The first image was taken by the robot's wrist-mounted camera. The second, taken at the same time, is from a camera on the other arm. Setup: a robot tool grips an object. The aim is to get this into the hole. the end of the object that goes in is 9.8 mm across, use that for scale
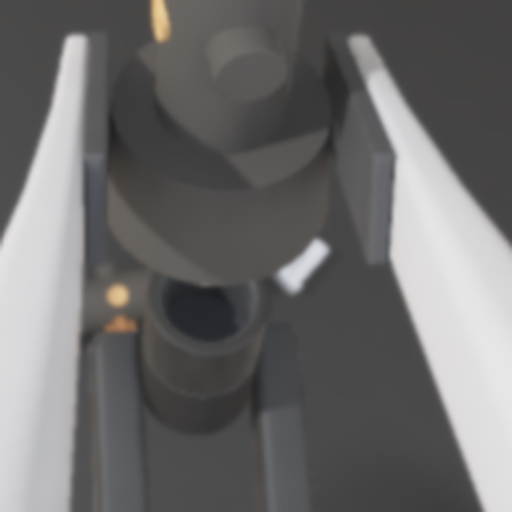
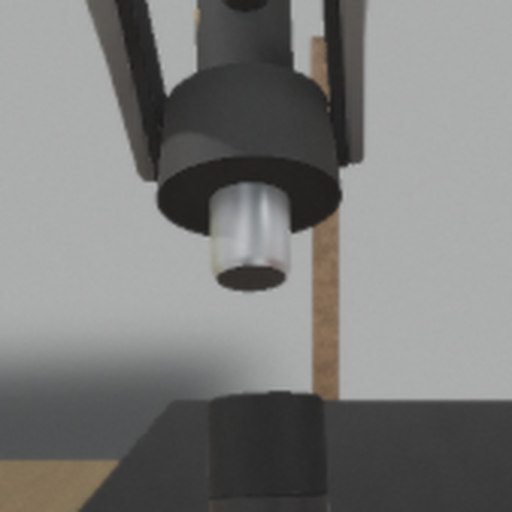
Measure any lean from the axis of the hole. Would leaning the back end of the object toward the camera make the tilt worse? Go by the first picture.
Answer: No
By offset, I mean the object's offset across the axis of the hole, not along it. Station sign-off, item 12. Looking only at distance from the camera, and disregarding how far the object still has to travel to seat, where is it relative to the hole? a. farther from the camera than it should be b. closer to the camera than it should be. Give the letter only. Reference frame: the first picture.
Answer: b
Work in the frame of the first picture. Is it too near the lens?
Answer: Yes
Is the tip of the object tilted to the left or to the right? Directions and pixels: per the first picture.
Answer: The tip is tilted to the right.
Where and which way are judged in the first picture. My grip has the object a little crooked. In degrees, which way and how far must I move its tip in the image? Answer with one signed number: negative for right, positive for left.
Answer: 2°
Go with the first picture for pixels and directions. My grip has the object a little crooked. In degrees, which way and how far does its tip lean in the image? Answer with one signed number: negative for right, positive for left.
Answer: -2°
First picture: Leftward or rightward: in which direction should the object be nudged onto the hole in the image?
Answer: Rightward
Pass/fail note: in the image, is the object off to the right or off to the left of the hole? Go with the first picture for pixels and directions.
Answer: Off to the left
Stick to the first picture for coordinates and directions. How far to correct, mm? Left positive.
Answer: -0.7 mm
